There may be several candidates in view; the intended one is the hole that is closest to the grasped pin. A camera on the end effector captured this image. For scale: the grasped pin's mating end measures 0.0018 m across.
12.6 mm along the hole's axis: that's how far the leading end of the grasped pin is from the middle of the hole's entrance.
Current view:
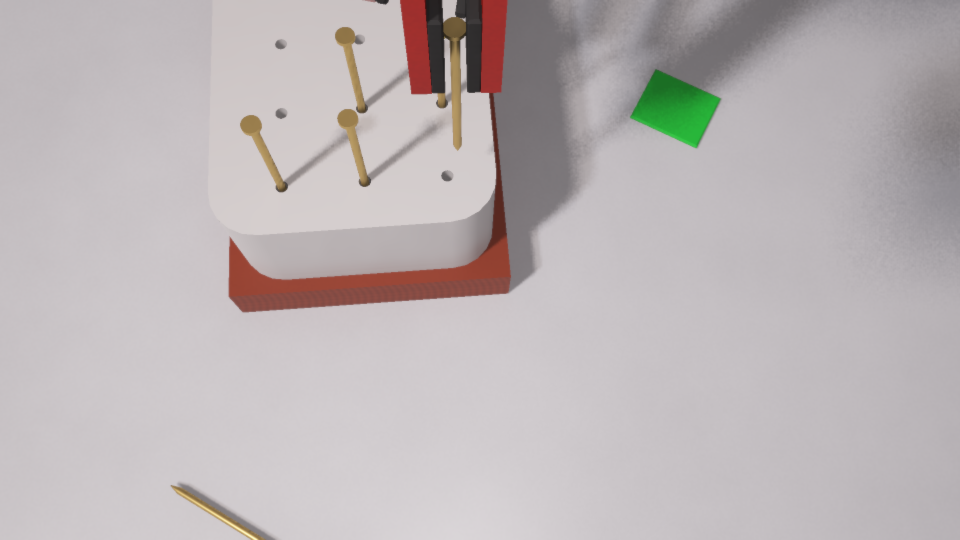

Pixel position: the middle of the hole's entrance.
[447, 175]
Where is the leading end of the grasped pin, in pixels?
[457, 150]
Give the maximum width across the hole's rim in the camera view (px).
12 px
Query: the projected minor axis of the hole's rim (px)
11 px
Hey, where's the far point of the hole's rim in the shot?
[447, 170]
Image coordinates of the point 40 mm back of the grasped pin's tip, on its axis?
[454, 40]
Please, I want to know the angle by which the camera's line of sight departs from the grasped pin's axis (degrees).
27°
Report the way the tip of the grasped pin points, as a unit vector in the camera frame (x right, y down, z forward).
[-0.01, 0.32, 0.95]
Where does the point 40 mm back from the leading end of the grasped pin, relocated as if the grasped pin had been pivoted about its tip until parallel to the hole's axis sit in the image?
[454, 40]
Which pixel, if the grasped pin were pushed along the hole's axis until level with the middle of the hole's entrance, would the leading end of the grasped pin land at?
[458, 175]
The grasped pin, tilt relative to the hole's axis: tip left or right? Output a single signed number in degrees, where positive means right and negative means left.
0
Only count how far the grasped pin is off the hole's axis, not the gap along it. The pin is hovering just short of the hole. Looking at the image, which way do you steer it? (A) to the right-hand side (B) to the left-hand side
B
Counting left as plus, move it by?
2.4 mm
